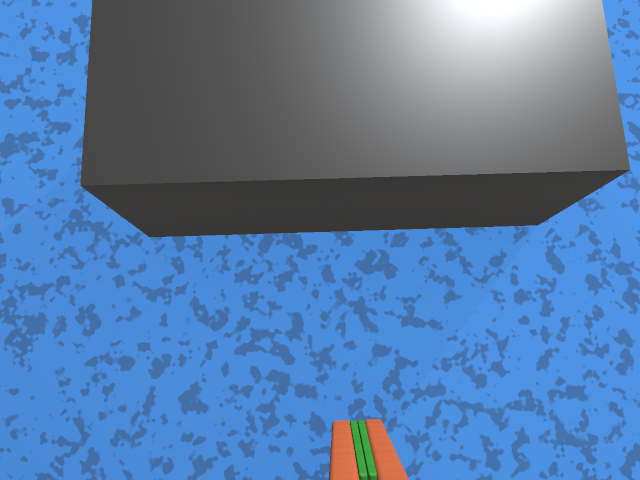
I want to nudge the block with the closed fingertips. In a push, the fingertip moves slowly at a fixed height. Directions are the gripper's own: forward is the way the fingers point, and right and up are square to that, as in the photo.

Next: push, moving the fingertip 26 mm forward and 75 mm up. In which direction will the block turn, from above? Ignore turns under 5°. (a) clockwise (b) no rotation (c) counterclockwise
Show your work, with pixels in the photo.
The push goes from [357, 457] to [343, 152].
In the photo, it goes mostly up.
The center of mass is at [346, 124]. Projected to the push's height, it's at [343, 144].
The push's line passes through the center of mass.
Pushing up, through the center of mass, slides it with almost no turn.
Answer: b

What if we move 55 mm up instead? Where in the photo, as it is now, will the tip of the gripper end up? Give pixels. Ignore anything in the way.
[352, 234]
